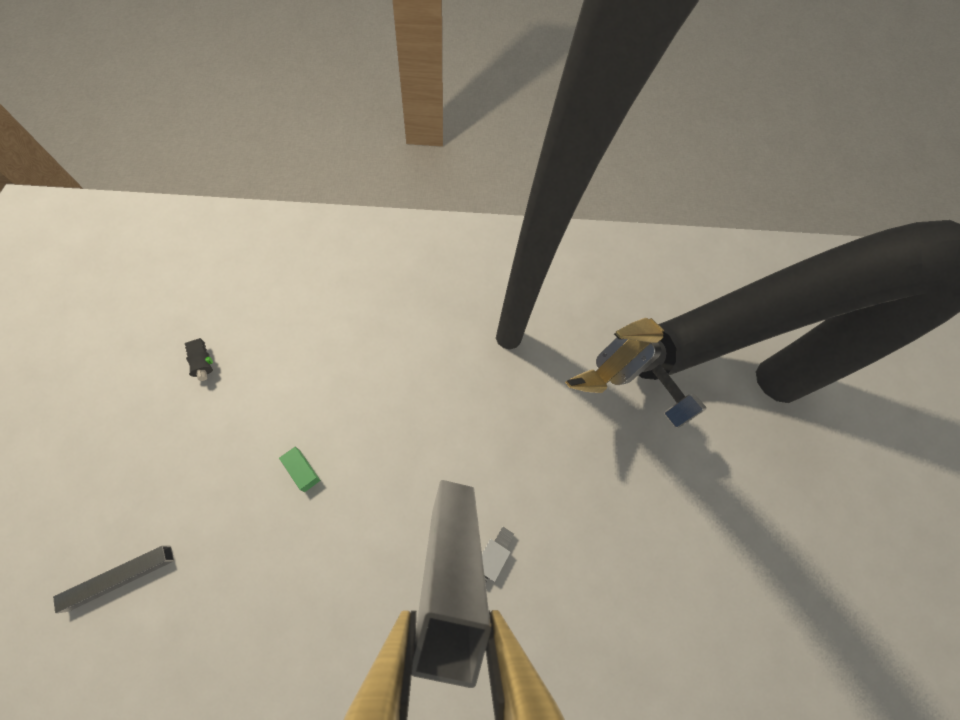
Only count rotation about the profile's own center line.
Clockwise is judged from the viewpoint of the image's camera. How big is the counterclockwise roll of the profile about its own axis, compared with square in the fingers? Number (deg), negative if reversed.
-12
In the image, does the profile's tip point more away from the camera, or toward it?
Away
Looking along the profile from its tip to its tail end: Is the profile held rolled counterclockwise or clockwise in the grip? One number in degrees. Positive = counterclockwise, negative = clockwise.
12
